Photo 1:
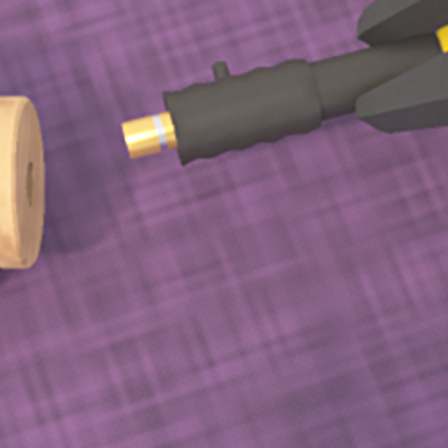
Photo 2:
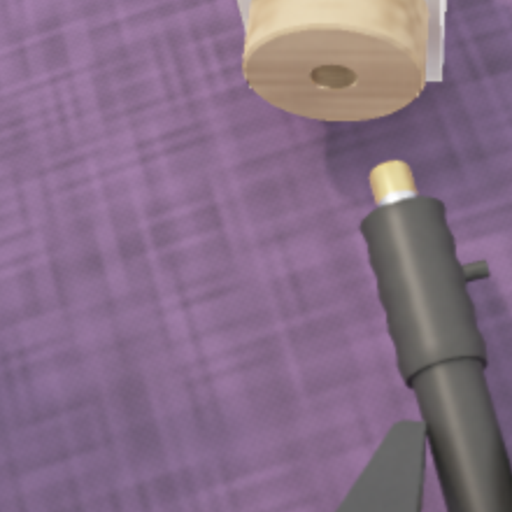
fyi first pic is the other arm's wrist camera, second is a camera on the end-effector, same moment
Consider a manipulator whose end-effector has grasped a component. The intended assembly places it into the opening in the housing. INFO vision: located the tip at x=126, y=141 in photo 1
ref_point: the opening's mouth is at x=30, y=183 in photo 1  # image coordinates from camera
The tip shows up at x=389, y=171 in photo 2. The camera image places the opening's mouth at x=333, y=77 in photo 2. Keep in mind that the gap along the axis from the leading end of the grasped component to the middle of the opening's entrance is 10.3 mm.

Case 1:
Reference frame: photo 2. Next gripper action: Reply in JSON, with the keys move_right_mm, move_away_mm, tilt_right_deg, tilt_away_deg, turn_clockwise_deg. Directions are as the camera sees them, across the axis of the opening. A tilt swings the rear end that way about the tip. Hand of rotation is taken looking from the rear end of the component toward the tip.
{"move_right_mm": -6.4, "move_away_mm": -0.4, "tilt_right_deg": -17, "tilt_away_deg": 3, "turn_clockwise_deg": 0}
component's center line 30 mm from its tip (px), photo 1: x=377, y=76
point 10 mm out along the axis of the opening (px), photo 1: x=119, y=185
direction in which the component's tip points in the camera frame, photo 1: [-0.96, 0.27, -0.07]
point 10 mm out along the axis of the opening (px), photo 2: x=325, y=162
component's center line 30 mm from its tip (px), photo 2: x=468, y=451
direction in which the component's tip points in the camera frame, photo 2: [-0.25, -0.92, 0.29]
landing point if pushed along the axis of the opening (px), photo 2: x=394, y=84
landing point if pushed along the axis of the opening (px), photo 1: x=36, y=139
